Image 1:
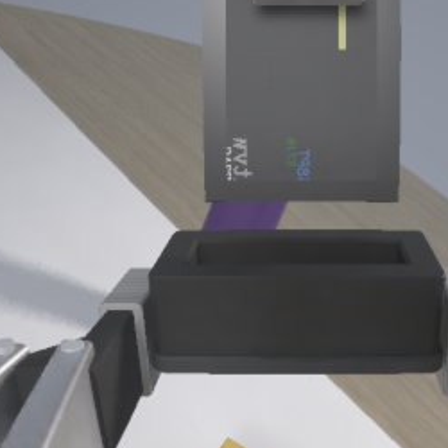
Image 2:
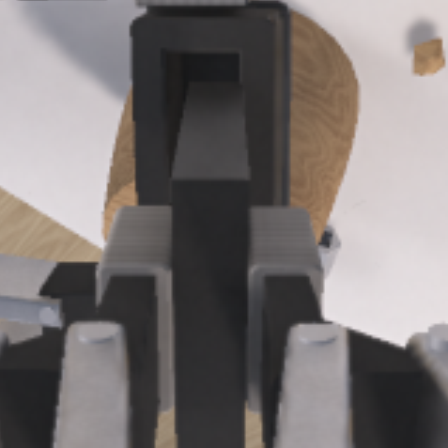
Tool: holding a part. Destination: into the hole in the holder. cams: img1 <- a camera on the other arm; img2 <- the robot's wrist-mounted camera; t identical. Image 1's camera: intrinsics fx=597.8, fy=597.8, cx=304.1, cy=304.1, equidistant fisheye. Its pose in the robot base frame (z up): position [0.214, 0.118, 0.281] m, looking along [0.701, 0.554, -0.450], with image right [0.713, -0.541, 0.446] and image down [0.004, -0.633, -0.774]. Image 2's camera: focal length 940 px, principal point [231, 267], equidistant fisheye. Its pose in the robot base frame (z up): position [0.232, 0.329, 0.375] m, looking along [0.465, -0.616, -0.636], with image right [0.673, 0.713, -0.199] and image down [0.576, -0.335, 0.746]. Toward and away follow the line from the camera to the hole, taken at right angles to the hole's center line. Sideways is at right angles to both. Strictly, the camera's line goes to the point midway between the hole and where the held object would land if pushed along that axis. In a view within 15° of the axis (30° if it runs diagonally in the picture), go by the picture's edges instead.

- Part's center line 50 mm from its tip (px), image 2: [211, 277]
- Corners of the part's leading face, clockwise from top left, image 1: [205, 202], [212, 197], [392, 197], [398, 202]

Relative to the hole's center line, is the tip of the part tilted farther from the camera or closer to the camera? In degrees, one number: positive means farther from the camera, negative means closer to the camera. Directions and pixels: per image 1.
-9

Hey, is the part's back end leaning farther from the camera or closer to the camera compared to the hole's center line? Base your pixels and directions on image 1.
Farther
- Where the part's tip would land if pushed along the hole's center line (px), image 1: [302, 243]
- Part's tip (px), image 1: [302, 198]
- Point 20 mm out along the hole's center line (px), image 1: [296, 167]

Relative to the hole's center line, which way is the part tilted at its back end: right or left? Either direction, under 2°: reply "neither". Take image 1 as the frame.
neither
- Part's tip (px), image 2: [214, 184]
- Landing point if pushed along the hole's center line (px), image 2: [223, 169]
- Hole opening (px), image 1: [297, 250]
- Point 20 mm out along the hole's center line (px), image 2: [185, 191]
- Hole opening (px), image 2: [203, 164]
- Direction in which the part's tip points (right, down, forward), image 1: [0.00, 0.96, 0.29]

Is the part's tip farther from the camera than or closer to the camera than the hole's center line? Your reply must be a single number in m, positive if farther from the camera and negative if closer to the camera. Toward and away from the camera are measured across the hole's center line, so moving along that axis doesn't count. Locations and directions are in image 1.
+0.0045

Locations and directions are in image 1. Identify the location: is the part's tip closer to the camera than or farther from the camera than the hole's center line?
Farther
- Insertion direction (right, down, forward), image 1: [0.00, 0.90, 0.43]
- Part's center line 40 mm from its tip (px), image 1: [301, 30]

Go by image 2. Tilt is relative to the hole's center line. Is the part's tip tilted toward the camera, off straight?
No.

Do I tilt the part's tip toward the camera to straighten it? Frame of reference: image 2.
Yes.
